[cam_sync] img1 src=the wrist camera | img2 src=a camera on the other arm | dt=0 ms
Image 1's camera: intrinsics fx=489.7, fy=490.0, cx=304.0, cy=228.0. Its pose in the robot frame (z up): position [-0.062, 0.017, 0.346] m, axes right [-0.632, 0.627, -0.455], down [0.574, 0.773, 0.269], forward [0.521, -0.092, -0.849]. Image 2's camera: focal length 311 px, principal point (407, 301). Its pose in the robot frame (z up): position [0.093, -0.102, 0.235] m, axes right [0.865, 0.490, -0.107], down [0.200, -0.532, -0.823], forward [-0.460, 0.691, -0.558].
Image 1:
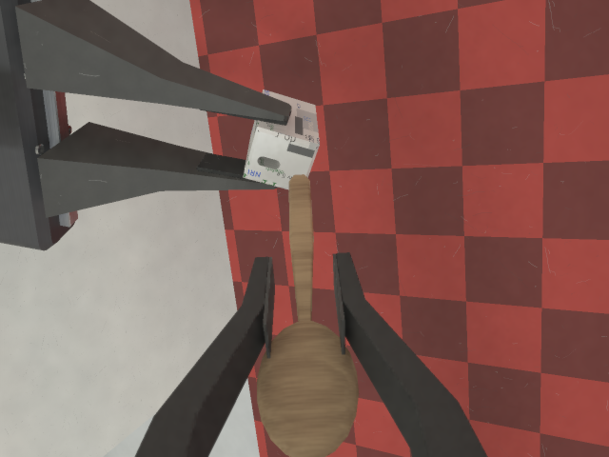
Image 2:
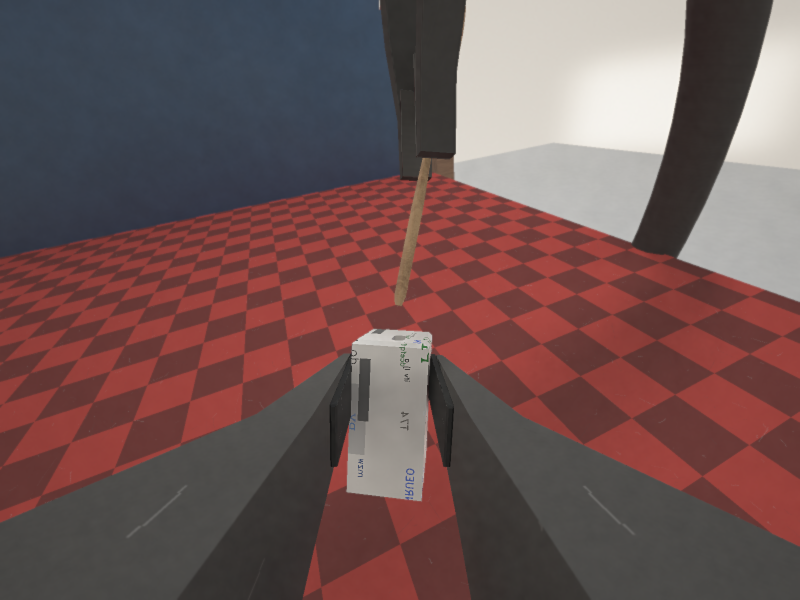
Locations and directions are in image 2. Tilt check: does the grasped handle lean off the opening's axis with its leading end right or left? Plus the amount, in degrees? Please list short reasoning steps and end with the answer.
Leading end at (398, 305)
50 mm back along its center line: (422, 178)
If it were straight, that would be at (403, 174)
The difference has a component of 19.3 px right
At about 2.6 px/mm, that's 19.3 / 2.6 = 7.4 mm
Its rear end leans asin(7.4 / 50) = 9° that way, so its leading end points left
Answer: left, 9 deg
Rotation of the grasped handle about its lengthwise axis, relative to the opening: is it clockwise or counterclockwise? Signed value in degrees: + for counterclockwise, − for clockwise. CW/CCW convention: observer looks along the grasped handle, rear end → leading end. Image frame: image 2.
+20
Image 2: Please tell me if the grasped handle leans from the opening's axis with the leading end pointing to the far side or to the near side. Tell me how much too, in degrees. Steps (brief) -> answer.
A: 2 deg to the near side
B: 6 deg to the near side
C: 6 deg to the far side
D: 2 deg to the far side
If it were straight, the grasped handle would be seen about 86° from end-on
It's seen about 88° from end-on
Its rear end leans 88 - 86 = 2° to the far side, so its leading end points to the near side
Answer: A
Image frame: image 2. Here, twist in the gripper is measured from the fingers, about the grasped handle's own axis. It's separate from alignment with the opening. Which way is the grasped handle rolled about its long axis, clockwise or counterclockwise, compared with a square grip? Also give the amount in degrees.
0 deg
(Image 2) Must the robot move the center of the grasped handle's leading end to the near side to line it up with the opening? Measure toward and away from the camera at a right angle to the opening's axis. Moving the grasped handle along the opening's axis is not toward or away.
yes
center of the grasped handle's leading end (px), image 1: (299, 176)
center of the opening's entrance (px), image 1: (268, 162)
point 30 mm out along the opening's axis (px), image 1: (265, 196)
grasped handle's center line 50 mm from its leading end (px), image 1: (302, 262)
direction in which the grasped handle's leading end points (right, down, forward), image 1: [-0.03, -0.67, 0.74]
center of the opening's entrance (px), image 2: (399, 337)
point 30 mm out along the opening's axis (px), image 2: (402, 251)
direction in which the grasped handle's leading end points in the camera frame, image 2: [-0.19, 0.98, 0.02]
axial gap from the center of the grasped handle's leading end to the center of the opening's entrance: 10.5 mm
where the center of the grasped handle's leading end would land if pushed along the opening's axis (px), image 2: (396, 331)
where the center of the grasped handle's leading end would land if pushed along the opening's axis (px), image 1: (299, 165)
